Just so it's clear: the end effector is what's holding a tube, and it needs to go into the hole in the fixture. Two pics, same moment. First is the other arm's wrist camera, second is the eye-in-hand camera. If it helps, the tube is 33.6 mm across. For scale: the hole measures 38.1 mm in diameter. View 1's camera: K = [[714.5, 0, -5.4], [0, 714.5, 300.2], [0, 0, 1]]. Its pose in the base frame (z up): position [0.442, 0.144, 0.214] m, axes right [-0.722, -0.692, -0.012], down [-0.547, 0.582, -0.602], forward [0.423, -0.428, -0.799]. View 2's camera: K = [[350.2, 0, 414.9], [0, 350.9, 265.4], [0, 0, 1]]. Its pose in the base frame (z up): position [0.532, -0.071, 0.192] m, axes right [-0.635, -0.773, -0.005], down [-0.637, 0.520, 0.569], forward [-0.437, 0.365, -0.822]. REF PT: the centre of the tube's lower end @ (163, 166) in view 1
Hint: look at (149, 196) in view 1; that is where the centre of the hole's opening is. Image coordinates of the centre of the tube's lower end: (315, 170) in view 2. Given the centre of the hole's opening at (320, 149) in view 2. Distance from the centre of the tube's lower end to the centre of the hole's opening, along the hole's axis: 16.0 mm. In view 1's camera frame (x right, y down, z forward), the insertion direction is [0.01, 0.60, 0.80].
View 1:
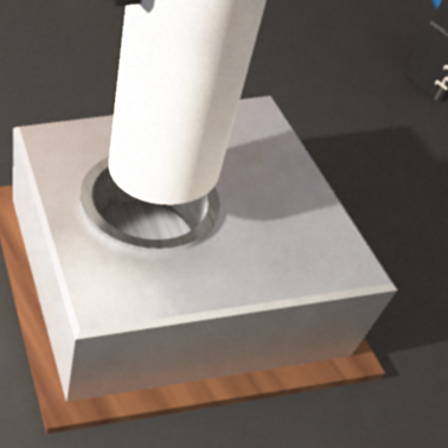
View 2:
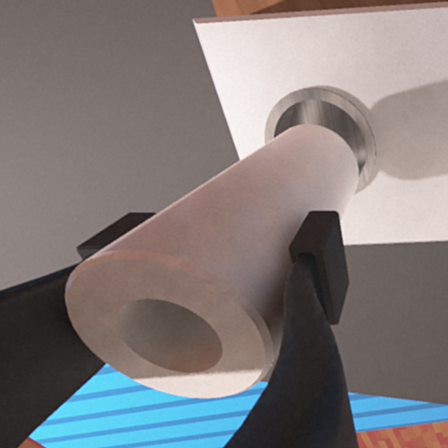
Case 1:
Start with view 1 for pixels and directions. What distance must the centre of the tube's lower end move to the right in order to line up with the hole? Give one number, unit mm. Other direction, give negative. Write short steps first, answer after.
Tip at (163, 166), hole at (149, 196)
Gap along the axis ≈ 16.0 mm
Pushed straight in, it lands at (155, 203)
Its miss has a component of 7.1 px to the right
Scale that way ≈ 3.08 px/mm
Offset = 7.1 / 3.08 = 2.3 mm
Answer: -2.3

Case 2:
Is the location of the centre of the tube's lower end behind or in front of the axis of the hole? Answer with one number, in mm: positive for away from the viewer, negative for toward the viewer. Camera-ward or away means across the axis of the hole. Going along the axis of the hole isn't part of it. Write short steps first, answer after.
View 1: tip at (163, 166), hole at (149, 196)
View 2: tip at (315, 170), hole at (320, 149)
Let g be the gap along the axis, d the offset away from view 1's camera, and s the offset to the right in view 1
s ≈ 2.3 mm
In view 1 it looks 9.8 mm out along the axis: 0.72 g + 0.69 d = 9.8
In view 2 it looks 7.5 mm out along the axis: 0.37 g - 0.87 d - 0.31 s = 7.5
Solving: g = 16.1 mm, d = -2.6 mm
Answer: -2.6

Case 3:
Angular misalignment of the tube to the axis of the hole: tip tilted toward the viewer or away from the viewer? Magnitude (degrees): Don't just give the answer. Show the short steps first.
If it were straight, the tube would be seen about 49° from end-on
It's seen about 50° from end-on
Its rear end leans 50 - 49 = 1° away from the viewer, so its tip points toward the viewer
Answer: Toward, 1°

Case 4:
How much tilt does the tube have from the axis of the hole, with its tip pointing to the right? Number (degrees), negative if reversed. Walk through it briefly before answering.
Tip at (163, 166)
50 mm back along its center line: (191, 16)
If it were straight, that would be at (198, 19)
The difference has a component of 7.2 px to the left
At about 3.99 px/mm, that's 7.2 / 3.99 = 1.8 mm
Its rear end leans asin(1.8 / 50) = 2° that way, so its tip points to the right
Answer: 2
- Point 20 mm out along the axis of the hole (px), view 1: (159, 150)
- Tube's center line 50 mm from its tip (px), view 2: (264, 229)
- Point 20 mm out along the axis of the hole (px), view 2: (308, 165)
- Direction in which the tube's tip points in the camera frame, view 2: [0.03, -0.54, 0.84]
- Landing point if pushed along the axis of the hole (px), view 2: (324, 157)

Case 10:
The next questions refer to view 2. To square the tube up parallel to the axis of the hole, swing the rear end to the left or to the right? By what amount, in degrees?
Right, 1°

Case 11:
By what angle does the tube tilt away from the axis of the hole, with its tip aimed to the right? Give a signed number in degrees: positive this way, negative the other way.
1

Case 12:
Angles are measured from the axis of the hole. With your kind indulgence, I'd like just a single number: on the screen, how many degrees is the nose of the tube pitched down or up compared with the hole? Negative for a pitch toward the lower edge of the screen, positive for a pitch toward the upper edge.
-2°

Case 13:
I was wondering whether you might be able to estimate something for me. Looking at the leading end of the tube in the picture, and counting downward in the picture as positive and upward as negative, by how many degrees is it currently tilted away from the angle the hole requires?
+2°
